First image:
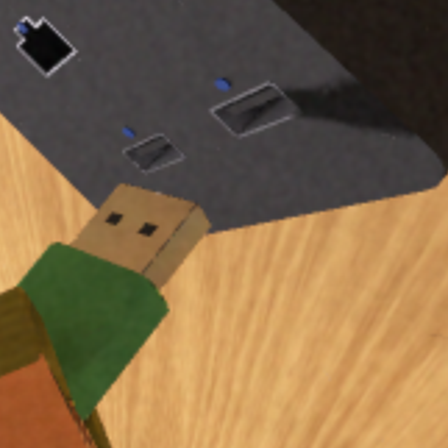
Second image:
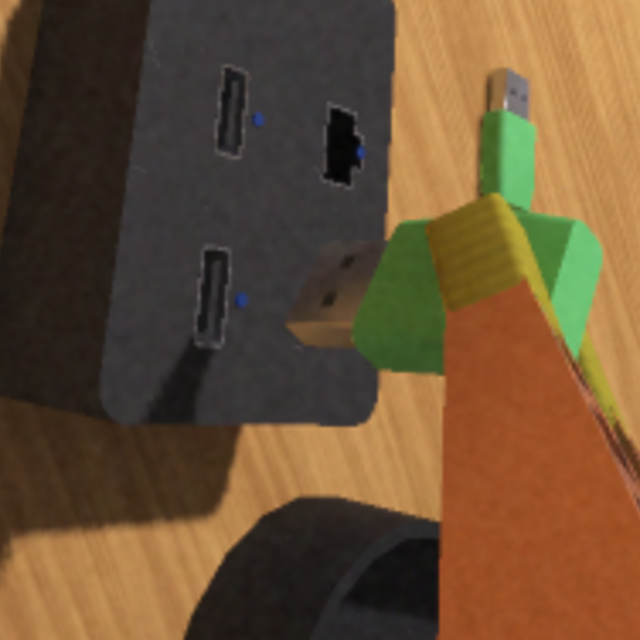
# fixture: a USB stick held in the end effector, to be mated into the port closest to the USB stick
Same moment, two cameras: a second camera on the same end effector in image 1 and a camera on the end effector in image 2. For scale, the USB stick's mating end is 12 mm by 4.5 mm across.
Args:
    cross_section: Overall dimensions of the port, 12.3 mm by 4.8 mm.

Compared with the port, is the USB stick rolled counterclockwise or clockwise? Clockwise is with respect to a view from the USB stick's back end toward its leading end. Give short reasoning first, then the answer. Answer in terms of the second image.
Across its leading end, its midline runs from (293, 335) to (333, 253)
Matched to the port, that would run from (312, 344) to (316, 243)
So it's rolled about 31° clockwise
Answer: clockwise
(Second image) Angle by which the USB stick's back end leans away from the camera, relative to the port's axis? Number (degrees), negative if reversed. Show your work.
Leading end at (314, 293)
30 mm back along its center line: (532, 291)
If it were straight, that would be at (545, 306)
The difference has a component of 12.2 px towards the camera
At about 4.89 px/mm, that's 12.2 / 4.89 = 2.5 mm
Its back end leans asin(2.5 / 30) = 5° that way, so its leading end points away from the camera
Answer: -5
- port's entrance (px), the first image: (253, 111)
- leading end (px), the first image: (164, 202)
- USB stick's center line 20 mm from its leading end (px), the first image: (69, 320)
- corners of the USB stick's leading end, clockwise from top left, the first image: (120, 181), (198, 202), (213, 225), (134, 202)
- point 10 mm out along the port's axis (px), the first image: (206, 161)
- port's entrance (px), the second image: (213, 296)
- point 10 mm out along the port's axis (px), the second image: (267, 299)
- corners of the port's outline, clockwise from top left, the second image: (205, 247), (230, 252), (220, 344), (195, 342)
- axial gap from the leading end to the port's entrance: 17.6 mm
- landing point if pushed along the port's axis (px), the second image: (213, 287)
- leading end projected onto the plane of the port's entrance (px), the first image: (247, 113)
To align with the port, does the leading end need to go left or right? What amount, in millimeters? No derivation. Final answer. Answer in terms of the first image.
right, 0.3 mm
